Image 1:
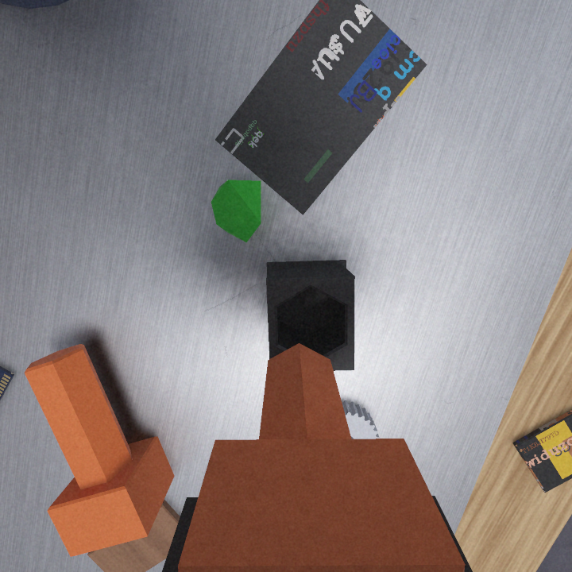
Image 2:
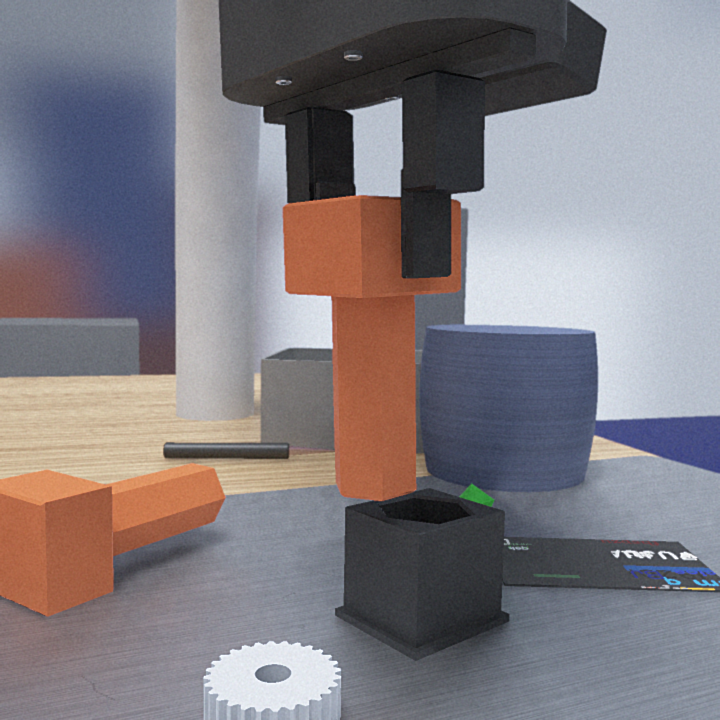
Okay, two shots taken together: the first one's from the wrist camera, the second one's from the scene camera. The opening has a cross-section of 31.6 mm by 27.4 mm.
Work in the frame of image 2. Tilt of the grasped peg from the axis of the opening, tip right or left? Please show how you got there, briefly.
Tip at (375, 488)
50 mm back along its center line: (372, 334)
If it were straight, that would be at (378, 333)
The difference has a component of 5.5 px left
At about 3.18 px/mm, that's 5.5 / 3.18 = 1.7 mm
Its back end leans asin(1.7 / 50) = 2° that way, so its tip points right
So: right
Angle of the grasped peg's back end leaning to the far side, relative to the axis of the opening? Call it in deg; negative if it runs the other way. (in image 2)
-3
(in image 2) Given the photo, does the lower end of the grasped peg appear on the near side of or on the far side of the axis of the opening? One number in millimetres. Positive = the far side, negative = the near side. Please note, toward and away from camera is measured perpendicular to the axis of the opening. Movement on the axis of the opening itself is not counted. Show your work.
Image 2: tip at (375, 488), opening at (424, 508)
Image 1: tip at (299, 374), opening at (311, 325)
Let g be the gap along the axis, d the offset away from image 2's camera, and s the offset to the right in image 2
s ≈ -16.4 mm
In image 2 it looks 5.5 mm out along the axis: 0.96 g + 0.29 d + 0.01 s = 5.5
In image 1 it looks 17.8 mm out along the axis: 0.3 g - 0.76 d - 0.58 s = 17.8
Solving: g = 8.2 mm, d = -7.7 mm
So: -7.7
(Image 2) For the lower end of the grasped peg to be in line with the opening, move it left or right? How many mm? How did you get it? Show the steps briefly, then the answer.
Tip at (375, 488), opening at (424, 508)
Gap along the axis ≈ 8.2 mm
Pushed straight in, it lands at (374, 513)
Its miss has a component of 50.2 px left
Scale that way ≈ 3.06 px/mm
Offset = 50.2 / 3.06 = 16.4 mm
So: right, 16.4 mm
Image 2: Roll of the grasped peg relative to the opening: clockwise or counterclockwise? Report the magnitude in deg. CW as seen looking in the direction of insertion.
clockwise, 1°
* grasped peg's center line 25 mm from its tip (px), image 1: (301, 412)
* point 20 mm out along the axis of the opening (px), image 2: (426, 449)
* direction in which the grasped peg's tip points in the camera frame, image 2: [0.02, 0.99, 0.14]
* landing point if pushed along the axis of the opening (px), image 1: (298, 366)
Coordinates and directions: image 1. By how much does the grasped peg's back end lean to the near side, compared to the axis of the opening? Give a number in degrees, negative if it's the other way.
-3
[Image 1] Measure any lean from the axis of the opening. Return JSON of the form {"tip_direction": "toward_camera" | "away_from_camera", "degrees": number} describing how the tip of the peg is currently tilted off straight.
{"tip_direction": "toward_camera", "degrees": 3}
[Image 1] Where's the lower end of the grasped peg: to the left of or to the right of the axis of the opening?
left
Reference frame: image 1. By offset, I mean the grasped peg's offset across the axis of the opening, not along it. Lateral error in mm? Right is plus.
-7.1 mm
